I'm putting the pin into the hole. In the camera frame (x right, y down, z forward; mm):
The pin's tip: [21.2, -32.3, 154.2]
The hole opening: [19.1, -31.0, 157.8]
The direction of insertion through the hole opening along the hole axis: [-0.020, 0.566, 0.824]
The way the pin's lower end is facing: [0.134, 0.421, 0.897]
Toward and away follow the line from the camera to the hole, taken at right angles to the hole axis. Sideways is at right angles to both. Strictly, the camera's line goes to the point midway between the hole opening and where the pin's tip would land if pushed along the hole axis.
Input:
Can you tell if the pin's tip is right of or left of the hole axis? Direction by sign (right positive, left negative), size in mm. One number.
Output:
2
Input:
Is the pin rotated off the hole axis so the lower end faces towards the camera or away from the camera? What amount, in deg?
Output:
11° away
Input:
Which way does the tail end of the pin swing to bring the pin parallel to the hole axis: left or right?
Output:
Right
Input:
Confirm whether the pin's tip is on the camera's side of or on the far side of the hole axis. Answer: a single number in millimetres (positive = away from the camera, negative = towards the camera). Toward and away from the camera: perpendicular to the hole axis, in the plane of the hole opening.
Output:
0
